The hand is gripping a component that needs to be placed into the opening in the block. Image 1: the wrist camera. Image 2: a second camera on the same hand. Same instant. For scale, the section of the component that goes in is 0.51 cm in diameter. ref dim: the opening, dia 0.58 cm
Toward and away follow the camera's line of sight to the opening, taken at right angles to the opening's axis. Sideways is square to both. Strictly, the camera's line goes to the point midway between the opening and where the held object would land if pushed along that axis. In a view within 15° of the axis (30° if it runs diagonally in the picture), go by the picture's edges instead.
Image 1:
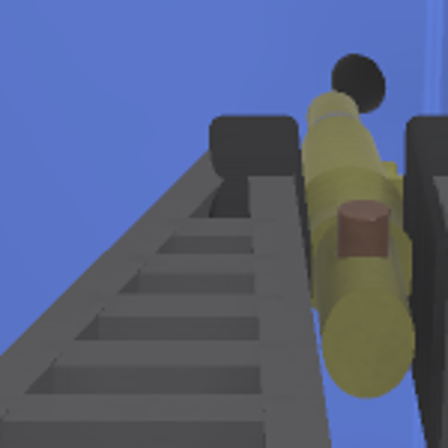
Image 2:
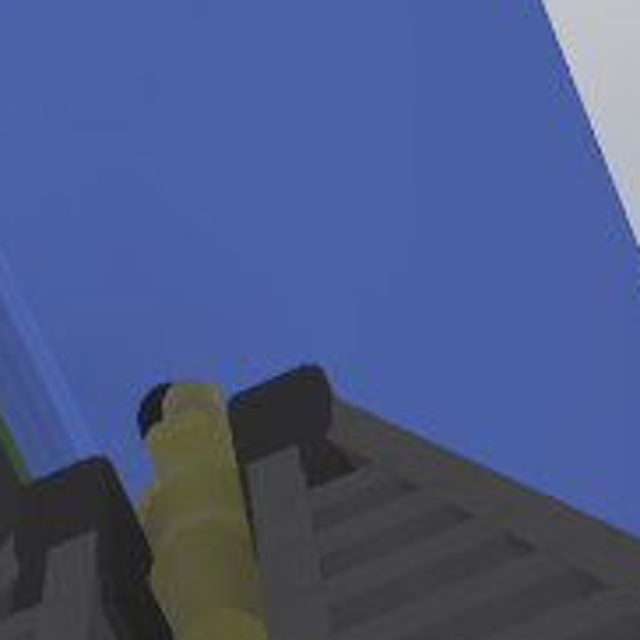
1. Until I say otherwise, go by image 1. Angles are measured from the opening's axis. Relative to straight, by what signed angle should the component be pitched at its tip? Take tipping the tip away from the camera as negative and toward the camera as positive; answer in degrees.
+26°

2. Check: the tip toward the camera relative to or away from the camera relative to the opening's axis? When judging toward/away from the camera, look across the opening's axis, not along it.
away

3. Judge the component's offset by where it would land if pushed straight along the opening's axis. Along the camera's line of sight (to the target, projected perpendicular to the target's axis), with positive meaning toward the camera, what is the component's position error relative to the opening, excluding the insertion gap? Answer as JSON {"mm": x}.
{"mm": -1.0}

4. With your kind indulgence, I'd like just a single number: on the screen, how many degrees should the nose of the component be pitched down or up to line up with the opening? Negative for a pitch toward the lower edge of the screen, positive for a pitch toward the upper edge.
-17°
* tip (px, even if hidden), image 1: [332, 114]
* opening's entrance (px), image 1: [358, 83]
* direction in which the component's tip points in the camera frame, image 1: [0.00, -0.38, 0.93]
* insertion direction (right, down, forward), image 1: [0.51, -0.34, 0.79]
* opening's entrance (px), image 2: [168, 418]
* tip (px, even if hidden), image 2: [192, 404]
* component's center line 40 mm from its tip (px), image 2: [222, 590]
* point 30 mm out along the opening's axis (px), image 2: [371, 441]
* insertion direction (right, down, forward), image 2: [-0.46, -0.11, 0.88]
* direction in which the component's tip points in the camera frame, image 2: [0.00, -0.38, 0.93]
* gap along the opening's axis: 5.2 mm
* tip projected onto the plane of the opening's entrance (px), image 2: [161, 401]
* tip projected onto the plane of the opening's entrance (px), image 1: [357, 99]
